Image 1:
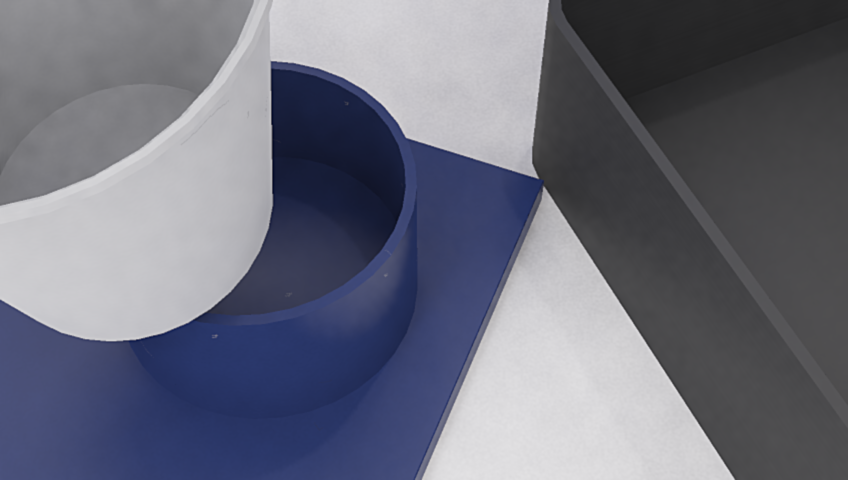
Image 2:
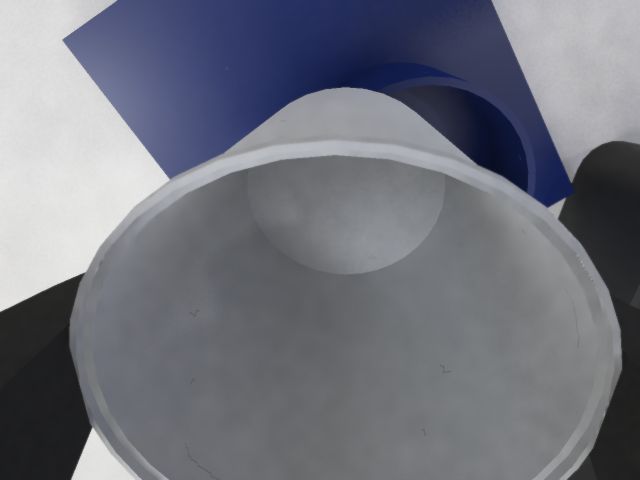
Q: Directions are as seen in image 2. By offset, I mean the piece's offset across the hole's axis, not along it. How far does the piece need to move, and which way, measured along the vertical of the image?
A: 4.4 mm toward the bottom
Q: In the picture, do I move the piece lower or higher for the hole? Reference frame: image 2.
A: Move it lower in the picture.
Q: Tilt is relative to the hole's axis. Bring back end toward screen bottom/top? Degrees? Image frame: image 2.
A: Toward screen top, 6°
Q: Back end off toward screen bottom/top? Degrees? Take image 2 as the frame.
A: Toward screen bottom, 6°
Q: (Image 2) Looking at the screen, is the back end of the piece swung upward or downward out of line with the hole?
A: downward
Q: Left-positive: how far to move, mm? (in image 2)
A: -23.1 mm
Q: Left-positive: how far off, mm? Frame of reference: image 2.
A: 23.1 mm
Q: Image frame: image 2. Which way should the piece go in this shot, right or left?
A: It should go right.
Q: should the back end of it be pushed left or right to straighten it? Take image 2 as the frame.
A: right
